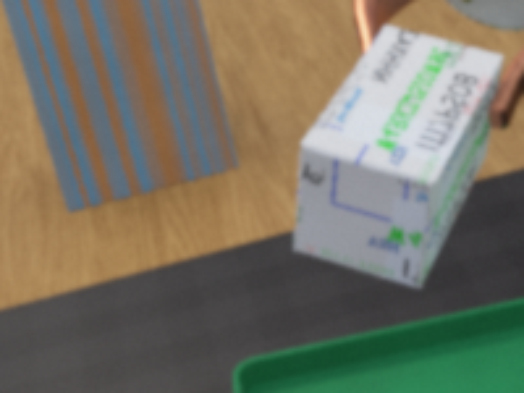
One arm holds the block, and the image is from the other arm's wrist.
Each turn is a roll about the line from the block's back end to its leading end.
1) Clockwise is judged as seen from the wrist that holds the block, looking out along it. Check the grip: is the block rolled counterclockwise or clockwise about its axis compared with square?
counterclockwise

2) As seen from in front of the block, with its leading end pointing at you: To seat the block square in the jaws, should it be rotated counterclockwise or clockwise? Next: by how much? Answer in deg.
16 degrees counterclockwise

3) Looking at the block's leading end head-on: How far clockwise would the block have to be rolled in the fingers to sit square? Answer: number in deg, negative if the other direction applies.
-16

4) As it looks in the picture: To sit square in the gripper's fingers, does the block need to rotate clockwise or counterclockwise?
counterclockwise
